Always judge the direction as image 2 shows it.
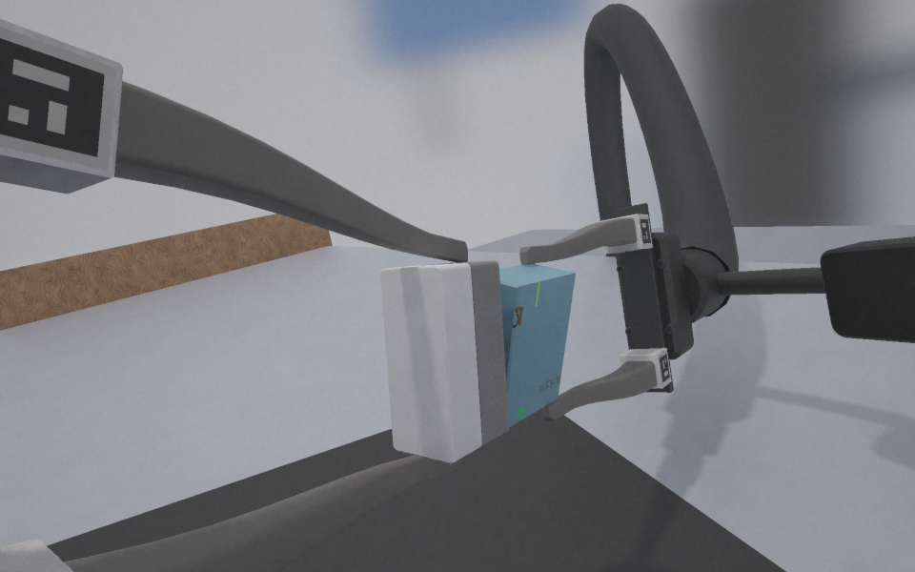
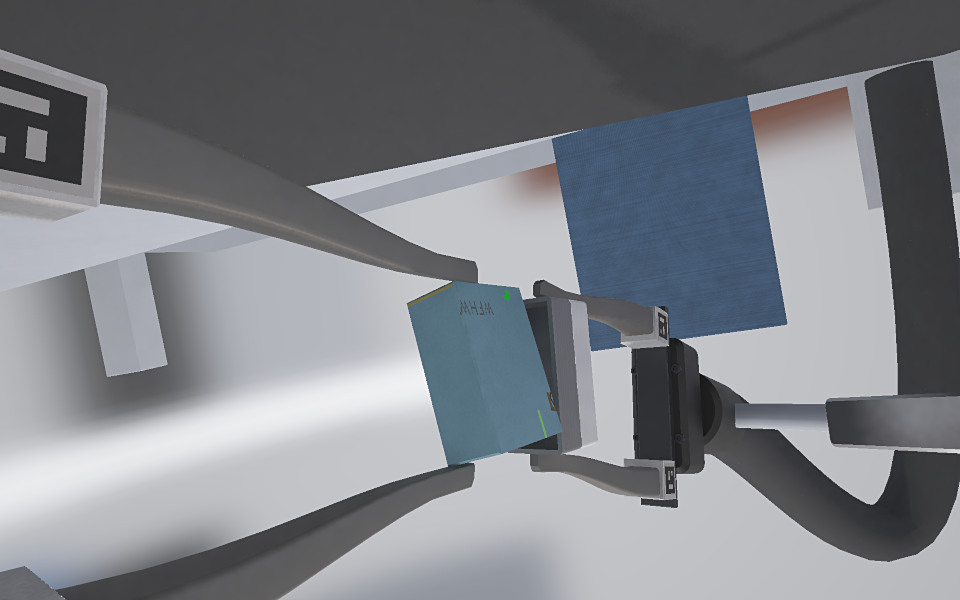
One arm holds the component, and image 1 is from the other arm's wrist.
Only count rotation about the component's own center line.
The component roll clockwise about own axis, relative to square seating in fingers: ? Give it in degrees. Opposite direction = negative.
-18.6
